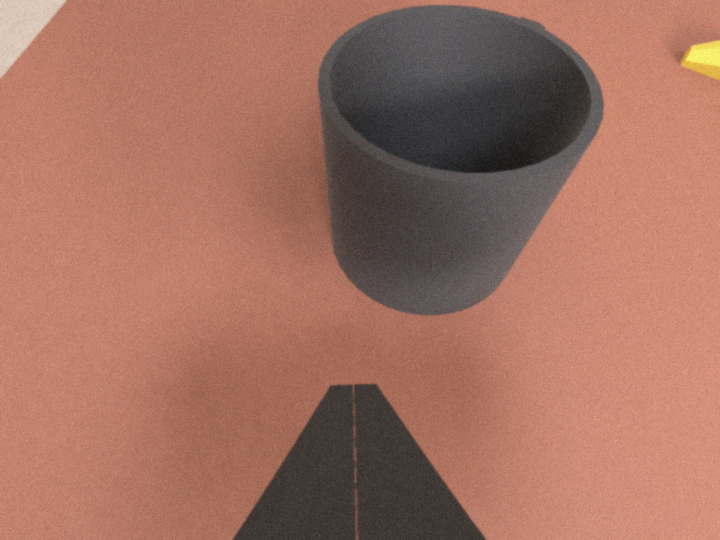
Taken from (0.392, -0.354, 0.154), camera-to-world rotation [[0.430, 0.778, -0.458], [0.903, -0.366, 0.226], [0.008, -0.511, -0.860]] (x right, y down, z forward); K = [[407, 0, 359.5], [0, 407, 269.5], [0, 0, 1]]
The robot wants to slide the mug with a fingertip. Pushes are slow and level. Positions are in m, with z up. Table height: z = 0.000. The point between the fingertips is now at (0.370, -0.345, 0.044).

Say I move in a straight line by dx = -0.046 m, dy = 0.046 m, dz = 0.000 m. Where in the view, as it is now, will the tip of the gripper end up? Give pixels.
(419, 219)

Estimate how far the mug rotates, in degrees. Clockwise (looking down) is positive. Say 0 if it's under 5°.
0

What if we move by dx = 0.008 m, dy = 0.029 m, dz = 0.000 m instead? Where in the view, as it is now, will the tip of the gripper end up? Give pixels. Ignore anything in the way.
(463, 386)

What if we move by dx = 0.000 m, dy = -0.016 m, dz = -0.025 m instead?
(305, 448)

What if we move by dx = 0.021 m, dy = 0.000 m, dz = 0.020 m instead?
(399, 485)

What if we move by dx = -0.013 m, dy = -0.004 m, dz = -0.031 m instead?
(327, 397)
